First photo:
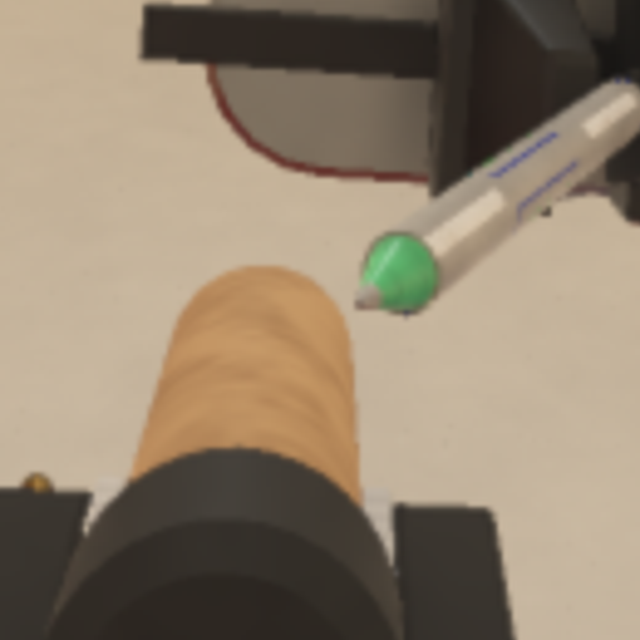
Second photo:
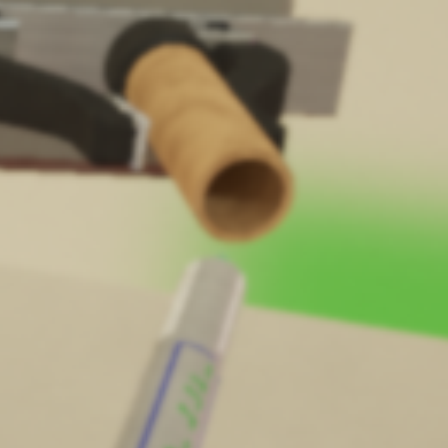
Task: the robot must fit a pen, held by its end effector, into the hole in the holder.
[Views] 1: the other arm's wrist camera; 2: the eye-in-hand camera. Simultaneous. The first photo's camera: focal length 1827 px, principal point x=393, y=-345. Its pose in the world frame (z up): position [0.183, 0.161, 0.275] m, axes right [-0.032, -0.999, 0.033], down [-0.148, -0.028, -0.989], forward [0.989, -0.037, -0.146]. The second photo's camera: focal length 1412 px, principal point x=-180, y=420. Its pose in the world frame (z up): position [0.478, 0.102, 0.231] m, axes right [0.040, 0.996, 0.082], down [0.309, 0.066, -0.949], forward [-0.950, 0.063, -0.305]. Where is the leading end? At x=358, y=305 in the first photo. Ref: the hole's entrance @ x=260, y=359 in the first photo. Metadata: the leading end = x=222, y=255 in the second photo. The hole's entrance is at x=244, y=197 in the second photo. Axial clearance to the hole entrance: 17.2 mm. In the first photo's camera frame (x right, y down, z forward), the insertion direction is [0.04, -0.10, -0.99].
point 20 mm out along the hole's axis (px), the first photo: x=269, y=288
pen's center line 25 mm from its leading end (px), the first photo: x=455, y=232
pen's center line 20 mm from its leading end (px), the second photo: x=200, y=322
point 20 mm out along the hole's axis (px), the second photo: x=291, y=266
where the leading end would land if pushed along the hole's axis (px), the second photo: x=187, y=196
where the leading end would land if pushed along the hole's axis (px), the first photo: x=363, y=368
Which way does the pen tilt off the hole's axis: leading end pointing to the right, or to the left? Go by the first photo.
left
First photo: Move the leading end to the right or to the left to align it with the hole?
left
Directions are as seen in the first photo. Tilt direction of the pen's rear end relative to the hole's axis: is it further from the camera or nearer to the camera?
nearer
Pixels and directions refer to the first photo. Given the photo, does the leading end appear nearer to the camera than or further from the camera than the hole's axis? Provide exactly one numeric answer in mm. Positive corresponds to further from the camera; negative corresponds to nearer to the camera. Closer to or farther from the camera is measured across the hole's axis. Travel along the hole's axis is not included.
1
